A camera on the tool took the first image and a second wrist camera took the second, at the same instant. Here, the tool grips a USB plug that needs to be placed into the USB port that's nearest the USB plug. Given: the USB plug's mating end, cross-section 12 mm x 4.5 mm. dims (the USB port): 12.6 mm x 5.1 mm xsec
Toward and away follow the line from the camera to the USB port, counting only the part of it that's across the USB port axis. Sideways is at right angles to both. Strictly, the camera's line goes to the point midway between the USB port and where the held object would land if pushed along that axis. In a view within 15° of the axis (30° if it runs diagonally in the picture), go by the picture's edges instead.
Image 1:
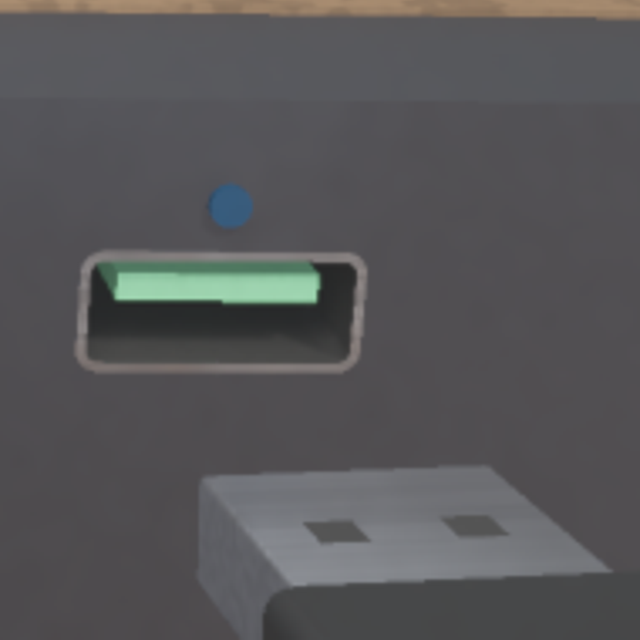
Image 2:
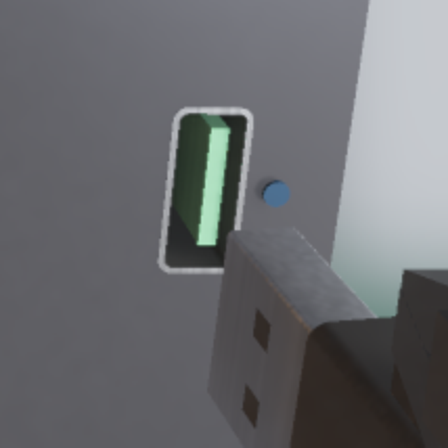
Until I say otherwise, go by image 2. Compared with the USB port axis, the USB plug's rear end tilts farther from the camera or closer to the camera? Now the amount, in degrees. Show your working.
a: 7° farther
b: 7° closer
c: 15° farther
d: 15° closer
If it were straight, the USB plug would be seen about 36° from end-on
It's seen about 43° from end-on
Its rear end leans 43 - 36 = 7° farther from the camera, so its leading end points closer to the camera
=> a

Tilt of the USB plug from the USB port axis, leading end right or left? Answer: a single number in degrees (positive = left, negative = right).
3

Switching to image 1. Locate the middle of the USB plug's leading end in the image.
[342, 522]

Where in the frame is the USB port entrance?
[220, 312]

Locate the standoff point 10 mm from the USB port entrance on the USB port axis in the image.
[287, 412]

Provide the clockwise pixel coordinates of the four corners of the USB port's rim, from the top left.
[90, 260], [358, 261], [349, 363], [84, 362]

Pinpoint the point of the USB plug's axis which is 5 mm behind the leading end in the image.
[395, 579]

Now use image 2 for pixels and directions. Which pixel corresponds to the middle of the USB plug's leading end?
[249, 309]

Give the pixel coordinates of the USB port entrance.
[205, 191]

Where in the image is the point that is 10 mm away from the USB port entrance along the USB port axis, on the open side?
[251, 258]

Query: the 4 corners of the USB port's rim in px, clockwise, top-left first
[180, 112], [248, 113], [229, 267], [163, 267]

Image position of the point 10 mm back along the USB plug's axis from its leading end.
[328, 413]

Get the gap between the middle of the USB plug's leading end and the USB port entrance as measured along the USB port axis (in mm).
15.3

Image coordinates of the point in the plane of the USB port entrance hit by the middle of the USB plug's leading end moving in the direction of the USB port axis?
[177, 200]

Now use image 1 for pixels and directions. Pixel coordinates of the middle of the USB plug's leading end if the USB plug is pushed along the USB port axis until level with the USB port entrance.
[232, 352]

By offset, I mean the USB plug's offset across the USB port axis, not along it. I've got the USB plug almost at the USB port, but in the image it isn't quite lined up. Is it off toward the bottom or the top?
bottom

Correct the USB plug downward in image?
No
